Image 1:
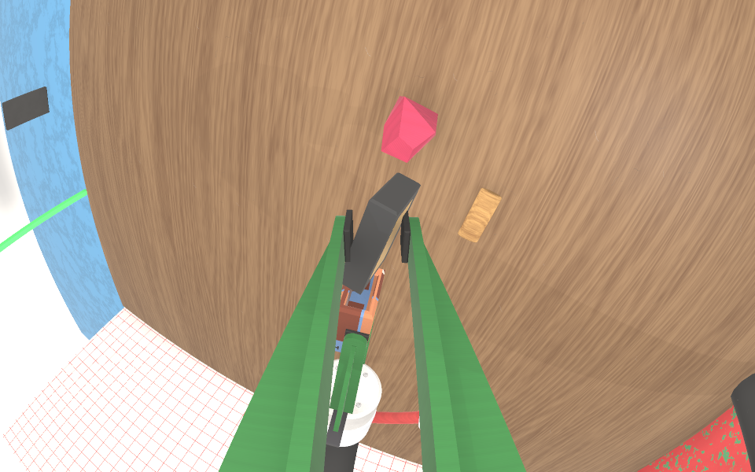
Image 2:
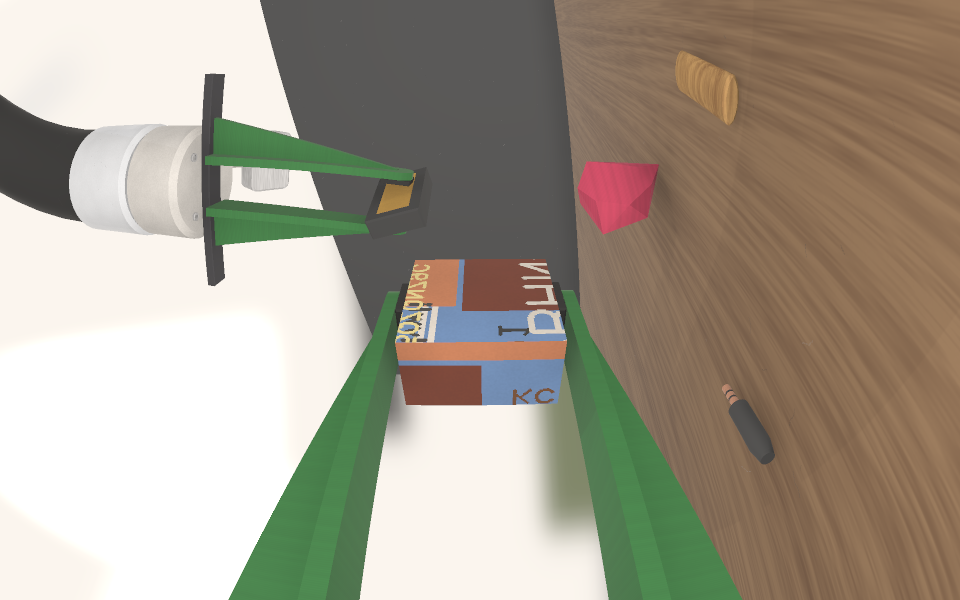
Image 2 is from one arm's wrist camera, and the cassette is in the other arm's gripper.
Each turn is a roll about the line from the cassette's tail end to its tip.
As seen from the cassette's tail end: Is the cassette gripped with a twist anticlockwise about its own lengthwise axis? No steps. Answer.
No
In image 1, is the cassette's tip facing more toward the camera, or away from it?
Away
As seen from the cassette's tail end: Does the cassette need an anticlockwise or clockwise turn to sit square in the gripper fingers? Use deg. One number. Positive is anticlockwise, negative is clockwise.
24
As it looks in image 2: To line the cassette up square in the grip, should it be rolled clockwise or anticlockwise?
Clockwise
